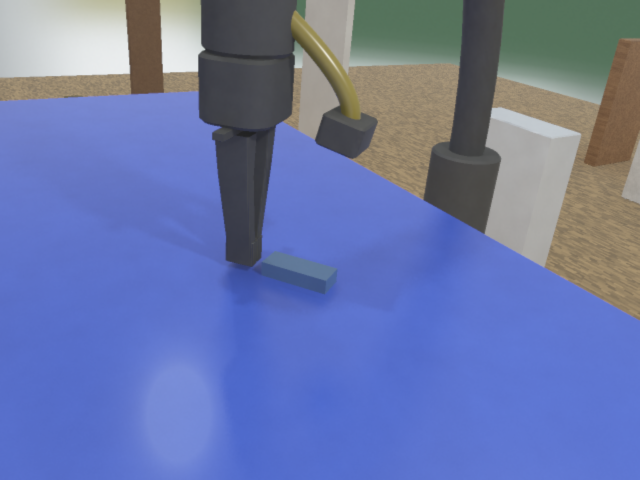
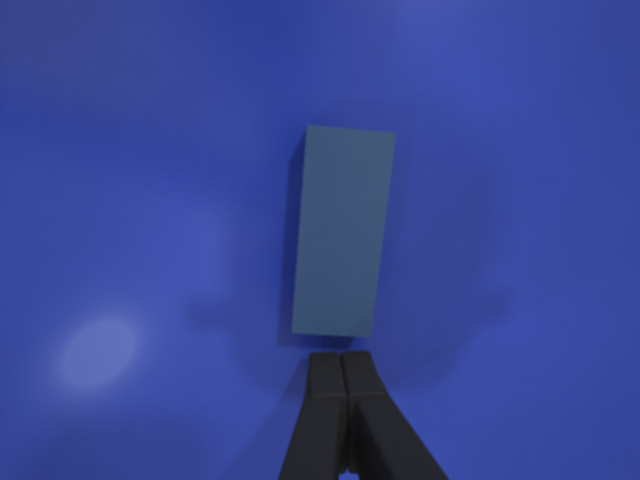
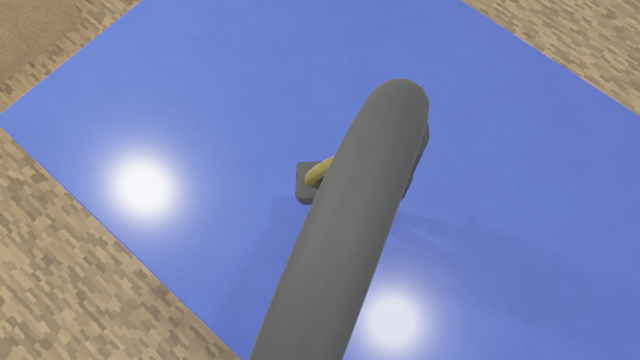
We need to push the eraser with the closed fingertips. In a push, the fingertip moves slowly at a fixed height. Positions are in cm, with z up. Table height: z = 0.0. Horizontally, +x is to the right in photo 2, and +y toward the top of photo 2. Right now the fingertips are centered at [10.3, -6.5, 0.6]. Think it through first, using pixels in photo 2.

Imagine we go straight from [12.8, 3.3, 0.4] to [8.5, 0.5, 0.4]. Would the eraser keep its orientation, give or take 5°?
Center of mass: [338, 233]
Path: [436, 50] to [275, 159]
Looking along the push, its line passes 2.7 cm right of the center of mass.
Pushing on the right turns it counterclockwise.
Answer: No
